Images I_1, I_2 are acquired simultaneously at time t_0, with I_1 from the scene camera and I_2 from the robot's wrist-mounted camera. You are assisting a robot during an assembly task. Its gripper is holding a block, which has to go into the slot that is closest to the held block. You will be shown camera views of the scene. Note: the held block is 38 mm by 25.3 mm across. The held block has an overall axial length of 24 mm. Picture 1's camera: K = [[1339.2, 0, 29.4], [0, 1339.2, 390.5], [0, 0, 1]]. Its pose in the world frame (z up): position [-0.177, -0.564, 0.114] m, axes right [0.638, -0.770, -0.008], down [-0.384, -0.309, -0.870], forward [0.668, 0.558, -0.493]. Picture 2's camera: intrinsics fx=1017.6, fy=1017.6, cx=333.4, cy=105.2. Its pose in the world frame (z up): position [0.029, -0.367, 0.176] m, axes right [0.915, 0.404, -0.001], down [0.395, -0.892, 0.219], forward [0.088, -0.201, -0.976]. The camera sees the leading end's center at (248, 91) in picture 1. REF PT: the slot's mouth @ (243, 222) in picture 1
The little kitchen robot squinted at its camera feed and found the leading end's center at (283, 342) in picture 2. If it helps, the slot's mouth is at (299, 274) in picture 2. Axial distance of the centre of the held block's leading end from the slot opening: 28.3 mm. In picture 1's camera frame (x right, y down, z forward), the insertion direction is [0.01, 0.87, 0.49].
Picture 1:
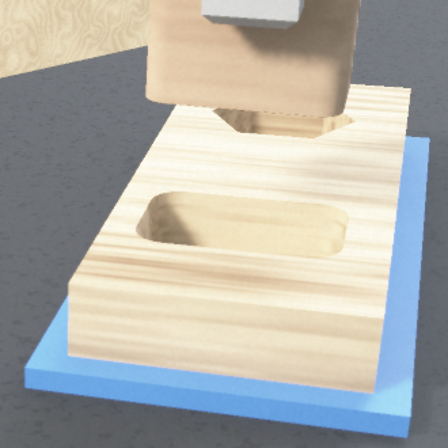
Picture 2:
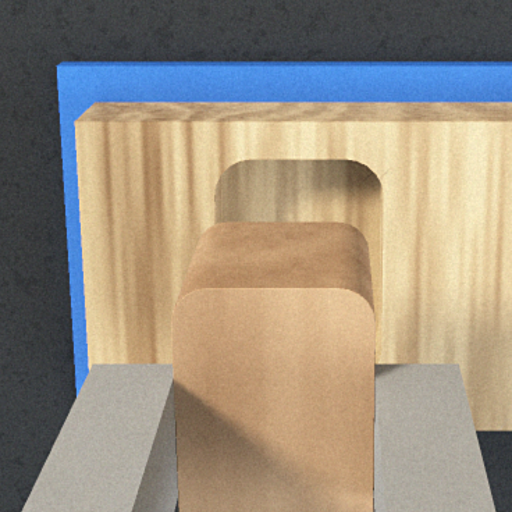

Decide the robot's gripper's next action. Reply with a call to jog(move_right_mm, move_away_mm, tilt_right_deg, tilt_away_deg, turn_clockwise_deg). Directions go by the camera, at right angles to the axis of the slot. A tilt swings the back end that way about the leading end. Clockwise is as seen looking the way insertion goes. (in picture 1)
jog(0.8, 1.3, -1, 0, 0)
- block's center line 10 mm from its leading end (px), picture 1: (253, 40)
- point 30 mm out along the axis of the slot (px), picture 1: (253, 80)
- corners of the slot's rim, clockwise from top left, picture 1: (156, 188), (351, 206), (340, 261), (129, 239)
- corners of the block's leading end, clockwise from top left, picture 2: (195, 221), (369, 221), (367, 455), (203, 455)
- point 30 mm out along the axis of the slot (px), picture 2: (292, 351)
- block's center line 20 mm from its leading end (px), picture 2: (276, 412)
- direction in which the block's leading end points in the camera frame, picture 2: [0.00, -0.23, 0.97]
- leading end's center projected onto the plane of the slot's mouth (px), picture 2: (291, 270)
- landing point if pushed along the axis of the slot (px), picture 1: (238, 224)
